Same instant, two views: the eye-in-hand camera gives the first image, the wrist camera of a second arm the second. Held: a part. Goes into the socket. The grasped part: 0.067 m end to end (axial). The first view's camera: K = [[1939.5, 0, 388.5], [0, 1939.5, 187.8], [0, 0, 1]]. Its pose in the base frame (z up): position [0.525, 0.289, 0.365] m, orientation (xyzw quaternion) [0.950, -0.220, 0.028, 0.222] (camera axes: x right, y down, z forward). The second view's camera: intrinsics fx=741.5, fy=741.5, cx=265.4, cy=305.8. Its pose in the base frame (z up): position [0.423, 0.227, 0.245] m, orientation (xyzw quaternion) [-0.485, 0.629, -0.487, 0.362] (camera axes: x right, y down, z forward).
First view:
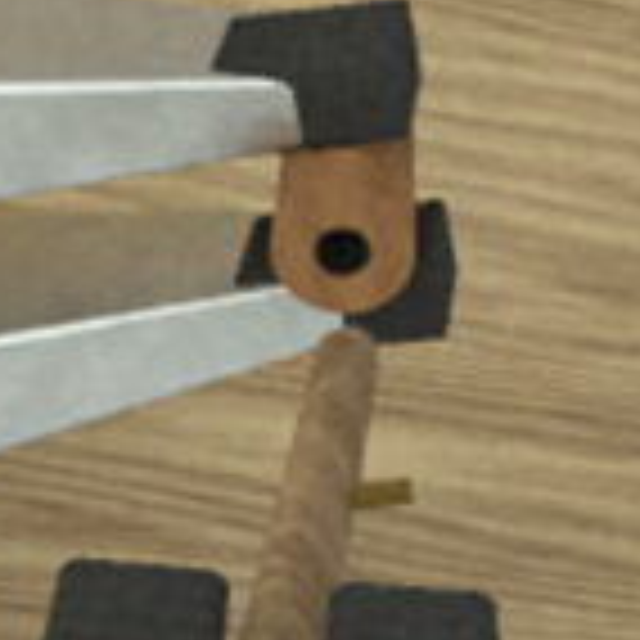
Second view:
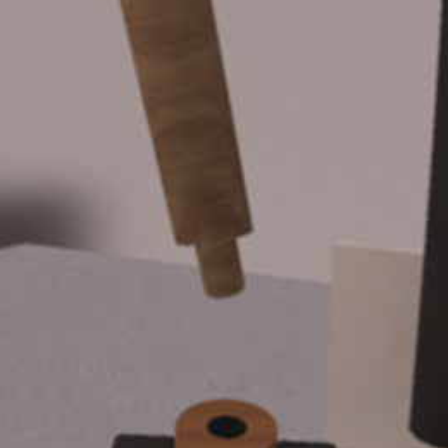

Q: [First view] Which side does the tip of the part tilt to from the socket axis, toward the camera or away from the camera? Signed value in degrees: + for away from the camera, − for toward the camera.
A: 13

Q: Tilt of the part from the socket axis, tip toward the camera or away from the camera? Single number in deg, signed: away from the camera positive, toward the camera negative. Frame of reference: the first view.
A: 13

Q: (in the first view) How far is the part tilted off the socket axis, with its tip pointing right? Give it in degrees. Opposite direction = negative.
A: 3

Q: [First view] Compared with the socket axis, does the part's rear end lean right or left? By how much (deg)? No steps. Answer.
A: left, 3 degrees

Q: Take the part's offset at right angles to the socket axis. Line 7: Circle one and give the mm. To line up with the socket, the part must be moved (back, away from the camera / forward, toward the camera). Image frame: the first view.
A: Back, away from the camera, 1.4 mm

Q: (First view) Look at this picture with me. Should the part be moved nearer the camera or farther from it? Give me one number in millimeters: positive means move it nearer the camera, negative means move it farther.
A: -1.4 mm
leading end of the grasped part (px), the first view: (349, 353)
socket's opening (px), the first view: (342, 252)
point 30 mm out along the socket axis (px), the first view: (329, 443)
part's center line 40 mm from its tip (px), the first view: (302, 572)
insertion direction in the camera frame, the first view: [0.01, -0.48, 0.88]
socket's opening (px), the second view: (226, 426)
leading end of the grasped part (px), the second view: (225, 289)
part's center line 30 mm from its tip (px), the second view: (172, 33)
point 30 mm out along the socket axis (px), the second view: (238, 208)
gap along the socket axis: 19.1 mm
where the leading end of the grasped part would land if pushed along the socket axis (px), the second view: (219, 420)
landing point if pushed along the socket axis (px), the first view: (355, 240)

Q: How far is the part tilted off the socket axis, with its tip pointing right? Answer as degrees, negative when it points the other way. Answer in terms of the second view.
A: 13
